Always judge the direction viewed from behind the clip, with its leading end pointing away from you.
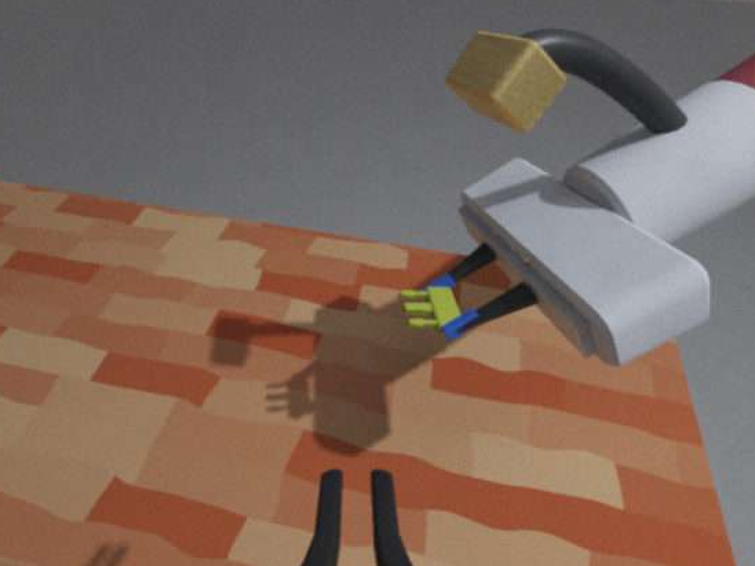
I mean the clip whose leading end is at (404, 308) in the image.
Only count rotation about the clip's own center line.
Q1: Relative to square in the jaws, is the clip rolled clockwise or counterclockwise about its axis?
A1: Counterclockwise
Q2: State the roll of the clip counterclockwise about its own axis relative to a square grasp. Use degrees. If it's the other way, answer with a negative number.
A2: 15
